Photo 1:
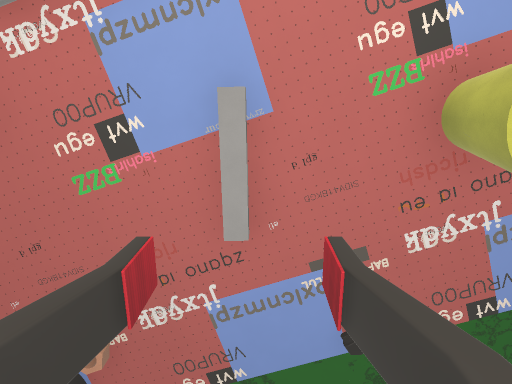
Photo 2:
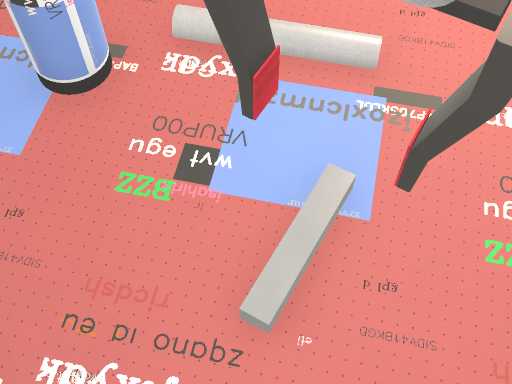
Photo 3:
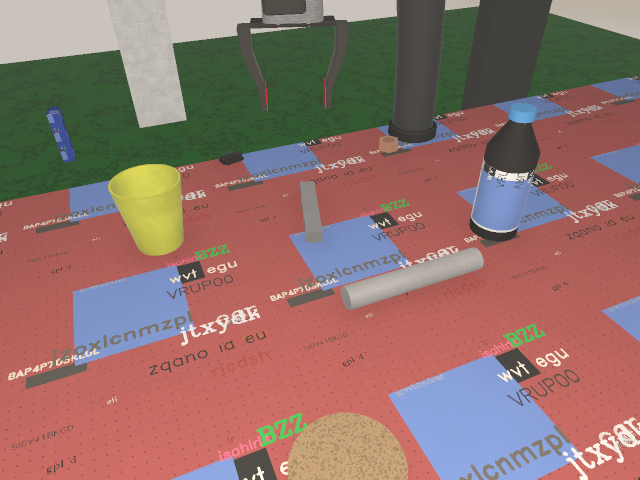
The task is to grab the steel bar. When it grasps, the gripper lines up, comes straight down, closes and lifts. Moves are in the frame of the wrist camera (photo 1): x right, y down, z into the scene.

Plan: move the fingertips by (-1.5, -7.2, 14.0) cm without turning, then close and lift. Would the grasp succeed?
Yes

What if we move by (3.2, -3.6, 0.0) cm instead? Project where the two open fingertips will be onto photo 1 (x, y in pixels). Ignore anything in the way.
(230, 176) and (398, 176)

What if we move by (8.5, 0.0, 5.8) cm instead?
(324, 240) and (443, 240)

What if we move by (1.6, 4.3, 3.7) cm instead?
(205, 325) and (338, 326)

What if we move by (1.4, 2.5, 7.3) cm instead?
(212, 274) and (322, 275)

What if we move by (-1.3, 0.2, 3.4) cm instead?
(151, 251) and (286, 251)

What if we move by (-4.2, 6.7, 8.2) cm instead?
(130, 333) and (235, 334)

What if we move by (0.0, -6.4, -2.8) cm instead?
(130, 91) and (340, 90)

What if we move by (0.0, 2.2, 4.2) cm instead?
(179, 283) and (308, 284)
